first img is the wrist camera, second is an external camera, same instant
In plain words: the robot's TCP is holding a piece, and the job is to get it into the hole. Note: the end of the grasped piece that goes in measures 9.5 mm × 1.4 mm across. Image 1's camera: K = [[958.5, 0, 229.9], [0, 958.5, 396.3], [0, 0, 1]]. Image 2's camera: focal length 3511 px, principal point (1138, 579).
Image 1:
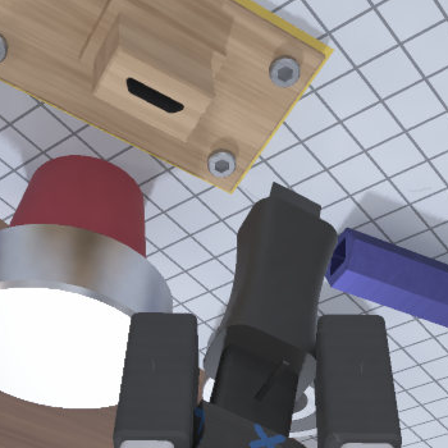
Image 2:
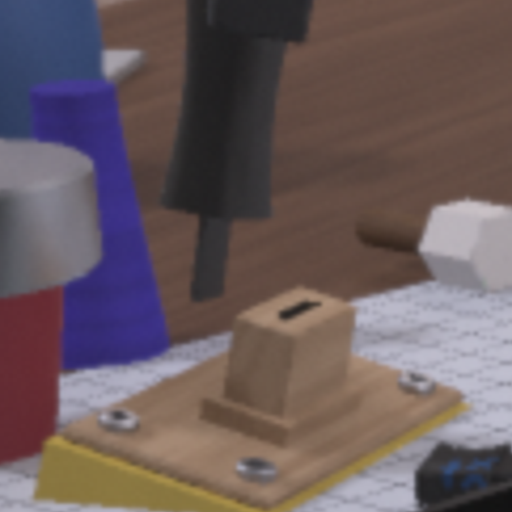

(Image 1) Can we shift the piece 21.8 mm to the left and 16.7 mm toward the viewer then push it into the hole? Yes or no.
No. Swing the piece's tail end 13° to the right, pivoting on its tip. Twist it 7° clockwise, as seen from its tail end. Then make that move, and slide it straight in.
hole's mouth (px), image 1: (153, 97)
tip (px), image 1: (295, 196)
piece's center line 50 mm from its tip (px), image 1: (251, 406)
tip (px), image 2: (204, 299)
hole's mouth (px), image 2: (297, 309)
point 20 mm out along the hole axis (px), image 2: (317, 179)
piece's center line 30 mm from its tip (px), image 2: (231, 79)
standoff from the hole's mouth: 8.6 mm
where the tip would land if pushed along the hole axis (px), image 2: (195, 357)
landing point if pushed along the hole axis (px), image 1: (290, 168)
